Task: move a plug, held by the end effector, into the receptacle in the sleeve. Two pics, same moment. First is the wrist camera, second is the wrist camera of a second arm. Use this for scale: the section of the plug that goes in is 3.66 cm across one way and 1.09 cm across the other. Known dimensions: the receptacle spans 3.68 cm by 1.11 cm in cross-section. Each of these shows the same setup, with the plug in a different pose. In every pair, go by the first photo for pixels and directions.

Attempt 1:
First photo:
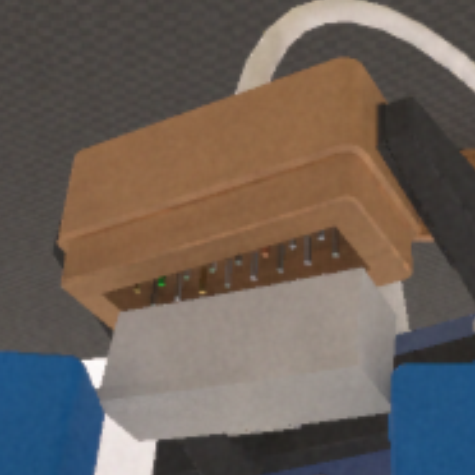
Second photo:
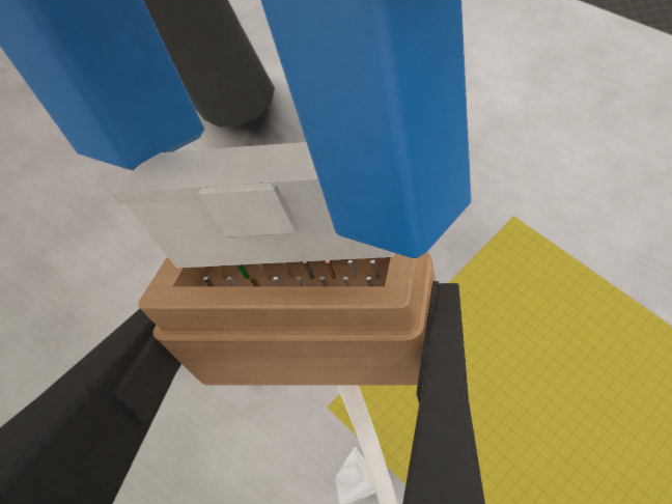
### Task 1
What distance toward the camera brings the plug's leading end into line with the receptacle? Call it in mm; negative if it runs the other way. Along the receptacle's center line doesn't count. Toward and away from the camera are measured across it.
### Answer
-1.3

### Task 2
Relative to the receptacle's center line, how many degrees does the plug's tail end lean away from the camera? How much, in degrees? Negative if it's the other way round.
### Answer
-1.0

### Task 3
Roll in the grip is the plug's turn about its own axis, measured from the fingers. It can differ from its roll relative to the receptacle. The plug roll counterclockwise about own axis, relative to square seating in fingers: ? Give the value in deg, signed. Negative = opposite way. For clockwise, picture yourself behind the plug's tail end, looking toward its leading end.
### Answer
23.5

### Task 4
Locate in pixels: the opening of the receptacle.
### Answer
(232, 283)

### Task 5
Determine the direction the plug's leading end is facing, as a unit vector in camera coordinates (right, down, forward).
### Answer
[0.07, -0.68, 0.73]

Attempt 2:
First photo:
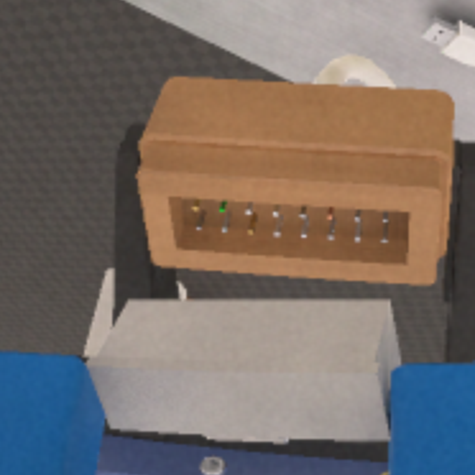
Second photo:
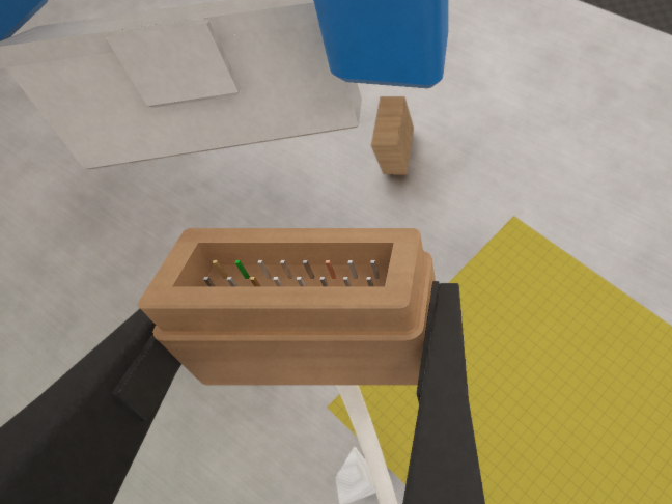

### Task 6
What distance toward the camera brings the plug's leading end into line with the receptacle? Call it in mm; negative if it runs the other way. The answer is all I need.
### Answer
-3.0

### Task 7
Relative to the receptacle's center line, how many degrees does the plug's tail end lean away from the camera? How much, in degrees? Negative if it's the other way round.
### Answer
-6.1

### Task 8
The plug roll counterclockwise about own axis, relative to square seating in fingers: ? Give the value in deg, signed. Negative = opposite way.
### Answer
8.9

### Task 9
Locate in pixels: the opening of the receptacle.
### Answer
(288, 231)

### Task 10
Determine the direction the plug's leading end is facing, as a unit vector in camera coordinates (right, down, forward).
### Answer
[0.17, -0.44, 0.88]

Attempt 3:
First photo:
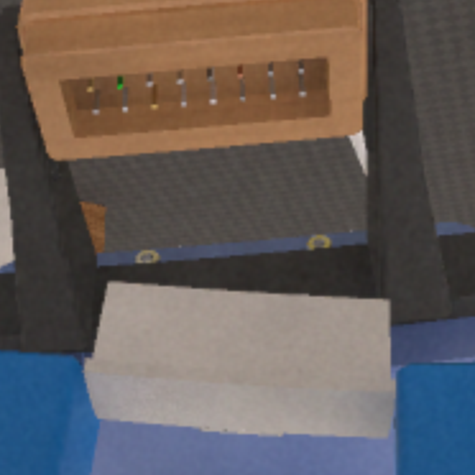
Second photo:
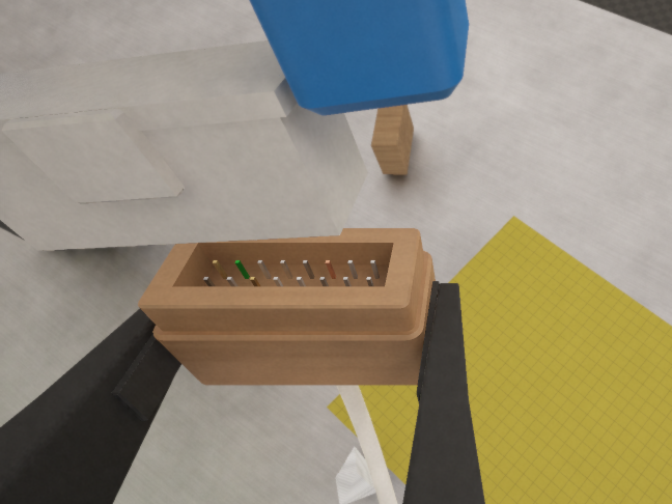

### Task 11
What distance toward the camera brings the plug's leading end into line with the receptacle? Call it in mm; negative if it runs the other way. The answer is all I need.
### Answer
16.5

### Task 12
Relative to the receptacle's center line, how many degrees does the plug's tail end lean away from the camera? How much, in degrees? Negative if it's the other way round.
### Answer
-0.8

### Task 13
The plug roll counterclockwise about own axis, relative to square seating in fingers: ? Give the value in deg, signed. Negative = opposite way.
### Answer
-4.6

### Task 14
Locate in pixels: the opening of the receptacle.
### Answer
(196, 98)

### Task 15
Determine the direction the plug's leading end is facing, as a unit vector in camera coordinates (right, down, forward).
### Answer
[0.00, -0.65, 0.76]

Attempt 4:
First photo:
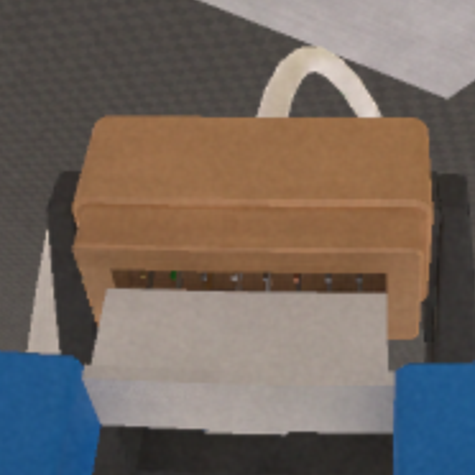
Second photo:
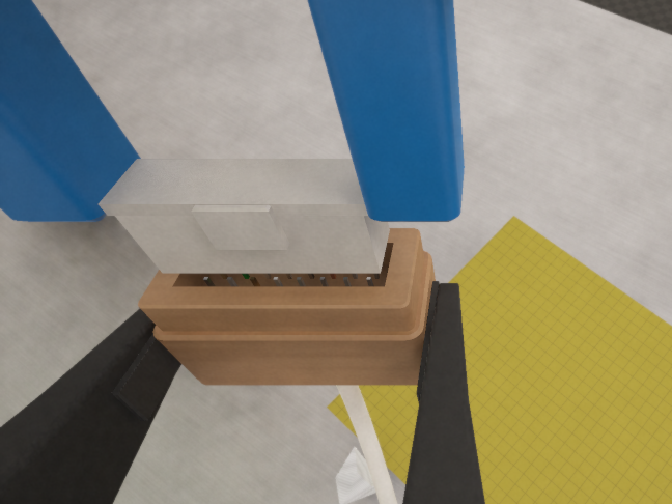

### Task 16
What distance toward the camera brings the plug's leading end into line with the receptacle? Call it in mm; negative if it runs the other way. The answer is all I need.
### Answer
0.0

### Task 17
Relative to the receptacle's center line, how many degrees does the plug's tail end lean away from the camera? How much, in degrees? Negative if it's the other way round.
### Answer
0.0

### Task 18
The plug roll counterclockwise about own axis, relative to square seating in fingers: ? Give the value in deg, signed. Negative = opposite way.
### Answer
0.0

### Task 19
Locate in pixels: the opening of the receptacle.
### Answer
(250, 297)

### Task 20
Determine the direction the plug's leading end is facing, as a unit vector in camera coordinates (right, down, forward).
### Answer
[0.00, -0.65, 0.76]
